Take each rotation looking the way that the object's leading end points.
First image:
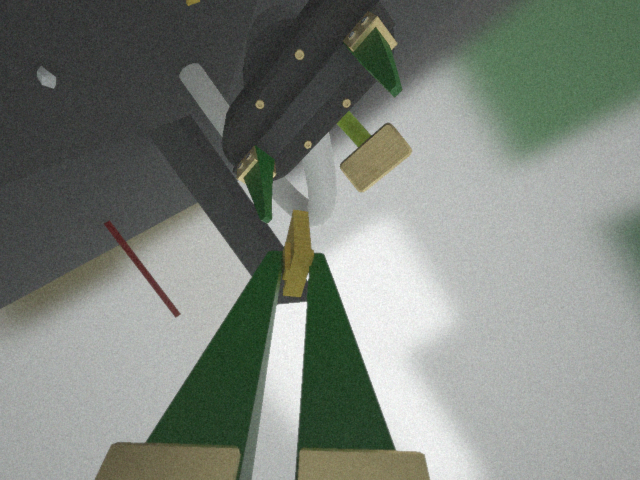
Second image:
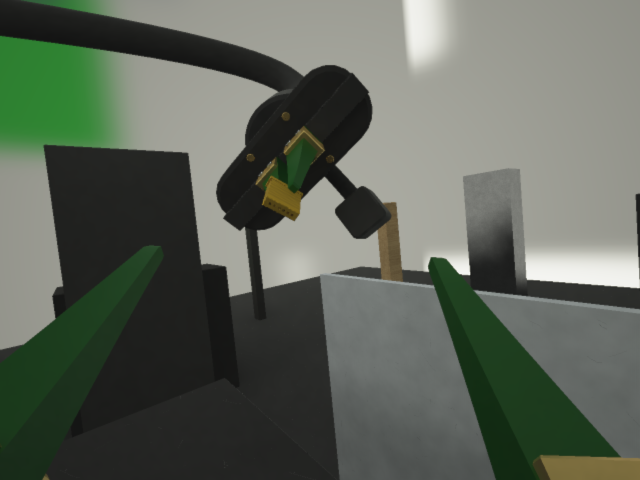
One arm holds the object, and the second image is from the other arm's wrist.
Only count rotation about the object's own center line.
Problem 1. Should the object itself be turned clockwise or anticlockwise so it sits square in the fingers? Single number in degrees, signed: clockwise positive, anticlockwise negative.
-12
